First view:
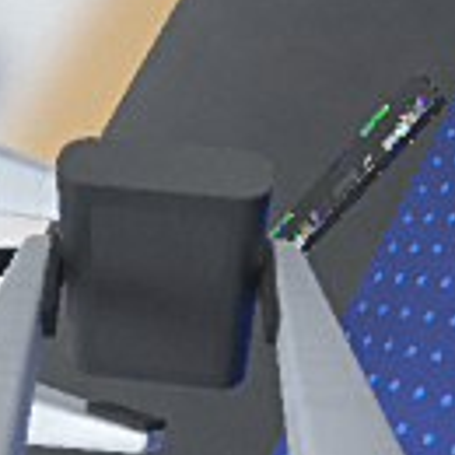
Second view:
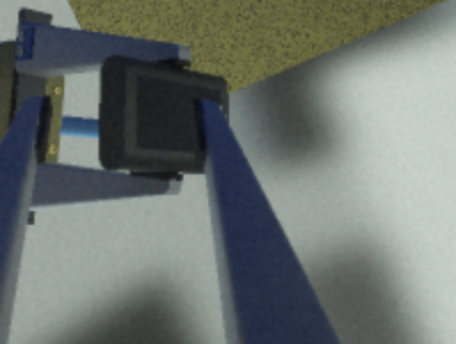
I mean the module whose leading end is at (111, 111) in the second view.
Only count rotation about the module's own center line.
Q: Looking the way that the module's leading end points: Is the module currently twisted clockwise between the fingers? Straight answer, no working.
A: Yes
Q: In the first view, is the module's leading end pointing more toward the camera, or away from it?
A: Away
